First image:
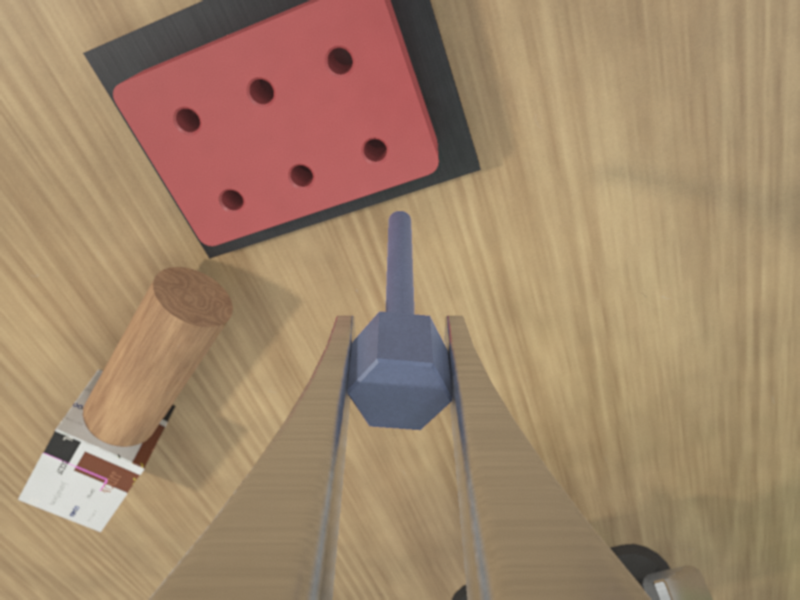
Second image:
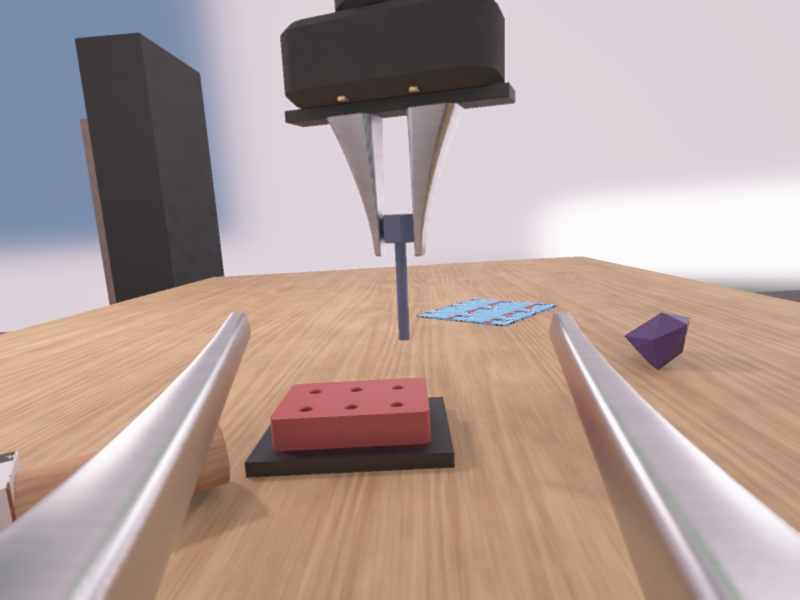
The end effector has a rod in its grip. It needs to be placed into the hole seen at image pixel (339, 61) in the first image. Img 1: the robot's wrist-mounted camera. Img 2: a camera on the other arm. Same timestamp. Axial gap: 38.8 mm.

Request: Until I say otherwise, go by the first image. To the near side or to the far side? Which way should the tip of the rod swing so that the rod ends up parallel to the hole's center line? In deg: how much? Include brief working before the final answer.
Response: If it were straight, the rod would be seen about 26° from end-on
It's seen about 27° from end-on
Its rear end leans 27 - 26 = 1° to the far side, so its tip points to the near side
Final answer: far side, 1°
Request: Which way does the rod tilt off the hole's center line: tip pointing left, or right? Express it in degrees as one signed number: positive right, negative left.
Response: -2
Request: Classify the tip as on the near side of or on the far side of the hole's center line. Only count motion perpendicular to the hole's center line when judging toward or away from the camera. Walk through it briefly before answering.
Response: The first image: tip at (399, 221), hole at (339, 61)
The second image: tip at (404, 339), hole at (397, 387)
Let g be the gap along the axis, d the offset away from the first image's camera, and s the offset to the right in the first image
s ≈ 26.1 mm
In the first image it looks 24.6 mm out along the axis: 0.23 g + 0.93 d - 0.3 s = 24.6
In the second image it looks 24.6 mm out along the axis: 0.94 g - 0.26 d - 0.2 s = 24.6
Solving: g = 38.7 mm, d = 25.3 mm
Final answer: far side
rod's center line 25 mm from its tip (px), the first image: (399, 272)
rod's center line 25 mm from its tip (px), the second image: (402, 292)
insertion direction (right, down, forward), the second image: [0.06, 0.99, 0.16]
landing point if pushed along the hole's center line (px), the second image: (408, 409)
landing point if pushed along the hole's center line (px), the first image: (403, 167)
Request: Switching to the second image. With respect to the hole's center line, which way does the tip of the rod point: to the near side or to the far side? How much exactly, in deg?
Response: far side, 2°
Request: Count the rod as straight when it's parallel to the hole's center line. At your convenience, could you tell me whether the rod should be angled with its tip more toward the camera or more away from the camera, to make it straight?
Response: Toward
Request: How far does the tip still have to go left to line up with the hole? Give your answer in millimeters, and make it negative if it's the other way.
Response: +5.4
